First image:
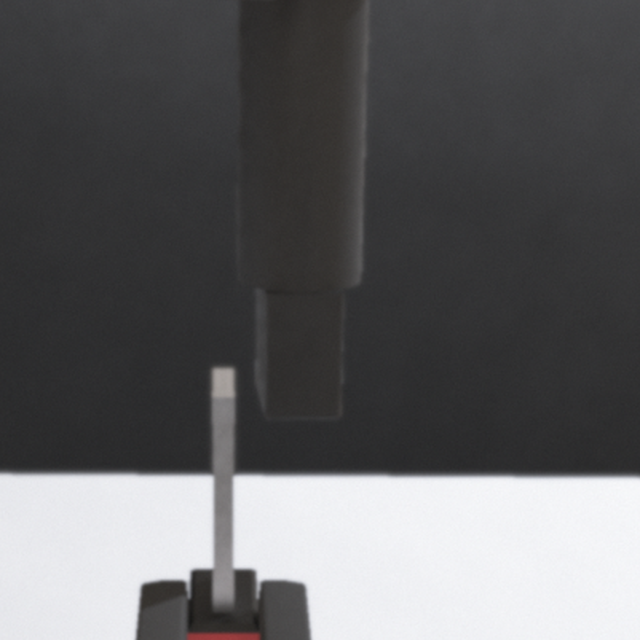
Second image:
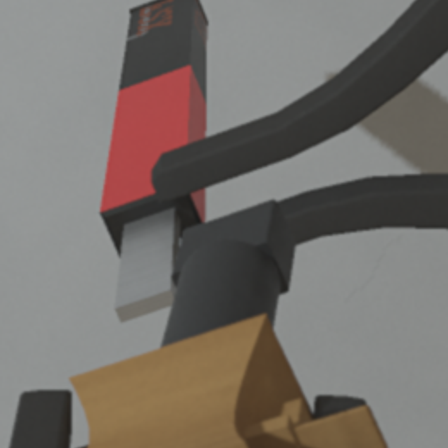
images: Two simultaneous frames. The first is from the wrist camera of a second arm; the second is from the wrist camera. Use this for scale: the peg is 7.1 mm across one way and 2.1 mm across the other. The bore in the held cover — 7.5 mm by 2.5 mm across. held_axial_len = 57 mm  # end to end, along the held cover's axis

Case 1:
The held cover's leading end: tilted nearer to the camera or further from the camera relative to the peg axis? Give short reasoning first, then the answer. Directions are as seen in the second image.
If it were straight, the held cover would be seen about 25° from end-on
It's seen about 28° from end-on
Its tail end leans 28 - 25 = 3° further from the camera, so its leading end points nearer to the camera
Final answer: Nearer
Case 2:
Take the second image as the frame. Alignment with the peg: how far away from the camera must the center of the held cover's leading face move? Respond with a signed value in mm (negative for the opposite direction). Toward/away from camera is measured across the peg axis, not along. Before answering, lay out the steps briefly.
The second image: leading end at (240, 236), peg at (145, 306)
The first image: leading end at (296, 401), peg at (223, 382)
Let g be the gap along the axis, d the offset away from the second image's camera, and s the offset to the right in the second image
s ≈ 10.8 mm
In the second image it looks -8.7 mm out along the axis: 0.46 g + 0.88 d - 0.05 s = -8.7
In the first image it looks -1.7 mm out along the axis: 0.92 g + 0.15 d - 0.35 s = -1.7
Solving: g = 4.1 mm, d = -11.4 mm
Final answer: 11.4
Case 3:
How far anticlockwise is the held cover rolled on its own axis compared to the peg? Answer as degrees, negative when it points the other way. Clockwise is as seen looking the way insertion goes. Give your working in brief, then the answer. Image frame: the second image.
Across its leading end, its midline runs from (194, 252) to (286, 220)
Matched to the peg, that would run from (193, 250) to (287, 223)
So it's rolled about 3° anticlockwise
Final answer: 3
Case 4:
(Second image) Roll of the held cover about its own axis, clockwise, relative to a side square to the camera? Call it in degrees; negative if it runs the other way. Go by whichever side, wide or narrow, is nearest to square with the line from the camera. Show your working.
Across its leading end, its midline runs from (194, 252) to (286, 220)
Square to the camera, that would run from (190, 225) to (289, 247)
So it's rolled about 34° anticlockwise
Final answer: -34
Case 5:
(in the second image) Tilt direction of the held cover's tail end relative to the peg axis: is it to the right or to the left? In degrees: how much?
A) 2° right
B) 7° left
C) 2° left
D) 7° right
B
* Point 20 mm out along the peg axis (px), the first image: (223, 182)
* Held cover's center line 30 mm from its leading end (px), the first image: (302, 50)
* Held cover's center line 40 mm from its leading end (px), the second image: (196, 437)
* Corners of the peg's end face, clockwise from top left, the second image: (114, 308), (170, 289), (176, 304), (120, 323)
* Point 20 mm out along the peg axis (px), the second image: (138, 393)
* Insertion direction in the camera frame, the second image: [0.00, -0.39, 0.92]
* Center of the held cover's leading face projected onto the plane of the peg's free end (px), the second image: (239, 221)
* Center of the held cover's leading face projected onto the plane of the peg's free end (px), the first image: (295, 444)
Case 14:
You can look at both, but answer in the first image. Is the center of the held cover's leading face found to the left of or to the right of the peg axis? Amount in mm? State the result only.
Right, 6.8 mm
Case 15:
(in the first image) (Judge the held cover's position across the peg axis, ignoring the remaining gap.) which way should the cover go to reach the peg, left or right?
left
